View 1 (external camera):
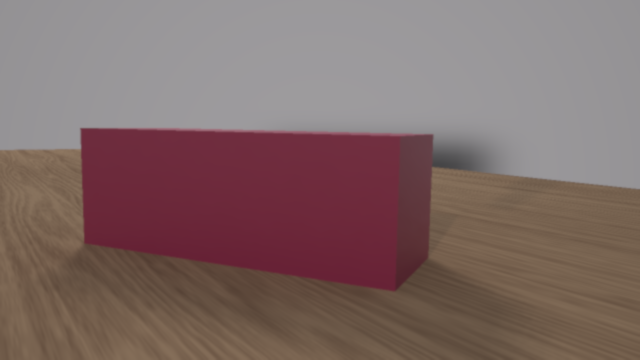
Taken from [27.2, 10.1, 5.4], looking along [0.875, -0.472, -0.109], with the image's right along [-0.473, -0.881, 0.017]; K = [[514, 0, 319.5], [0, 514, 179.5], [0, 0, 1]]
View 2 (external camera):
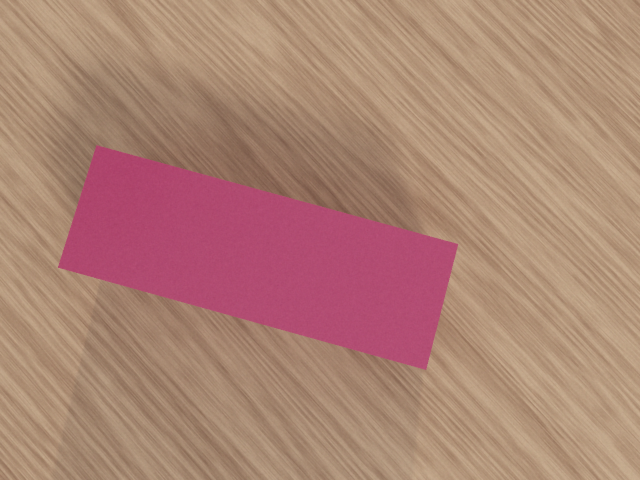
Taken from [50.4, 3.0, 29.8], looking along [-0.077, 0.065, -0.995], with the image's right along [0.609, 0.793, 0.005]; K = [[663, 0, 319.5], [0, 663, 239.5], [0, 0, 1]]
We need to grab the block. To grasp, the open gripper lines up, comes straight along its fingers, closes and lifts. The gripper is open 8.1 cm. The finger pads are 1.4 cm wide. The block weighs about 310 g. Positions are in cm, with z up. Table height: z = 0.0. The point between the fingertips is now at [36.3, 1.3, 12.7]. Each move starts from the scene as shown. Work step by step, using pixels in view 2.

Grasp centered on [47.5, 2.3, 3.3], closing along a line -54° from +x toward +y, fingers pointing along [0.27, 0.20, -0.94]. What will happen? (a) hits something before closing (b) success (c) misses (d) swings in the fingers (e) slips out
Open fingertips: [231, 359] and [288, 165]
Their height above the table: 3.3 cm
Way in: clear.
The fingers overlap it by 2.2 cm from their tips.
Width at the pads: 4.7 cm
Once gripped, the pads press on it head-on.
Weight: about 310 g
Center of mass: [264, 260]
The pads can hold that.
Answer: b

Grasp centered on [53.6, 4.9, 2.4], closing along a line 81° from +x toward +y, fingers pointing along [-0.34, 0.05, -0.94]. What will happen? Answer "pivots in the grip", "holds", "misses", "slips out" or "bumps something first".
Open fingertips: [315, 390] and [487, 294]
Their height above the table: 2.4 cm
Way in: clear.
The fingers overlap it by 2.8 cm from their tips.
They meet a corner or a slope.
That's too steep for friction to hold.
Answer: slips out

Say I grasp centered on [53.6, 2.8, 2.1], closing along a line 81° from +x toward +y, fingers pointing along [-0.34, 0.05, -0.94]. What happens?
Open fingertips: [275, 420] and [447, 324]
Their height above the table: 2.1 cm
Way in: clear.
The fingers overlap it by 3.0 cm from their tips.
They meet a corner or a slope.
That's too steep for friction to hold.
Answer: It slips out as the fingers close.

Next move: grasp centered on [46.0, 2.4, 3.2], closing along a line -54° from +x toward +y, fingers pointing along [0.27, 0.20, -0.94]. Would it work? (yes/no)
Open fingertips: [209, 326] and [267, 134]
Their height above the table: 3.2 cm
Way in: clear.
The fingers overlap it by 2.2 cm from their tips.
Width at the pads: 4.9 cm
Once gripped, the pads press on it head-on.
Weight: about 310 g
Center of mass: [264, 260]
The pads can hold that.
Answer: yes

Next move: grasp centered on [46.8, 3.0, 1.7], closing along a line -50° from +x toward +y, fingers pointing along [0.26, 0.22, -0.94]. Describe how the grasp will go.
Open fingertips: [244, 332] and [287, 147]
Their height above the table: 1.7 cm
Way in: clear.
The fingers overlap it by 3.8 cm from their tips.
Width at the pads: 4.8 cm
Once gripped, the pads press on it head-on.
Weight: about 310 g
Center of mass: [264, 260]
The pads can hold that.
Answer: It's held firmly, and lifts cleanly.
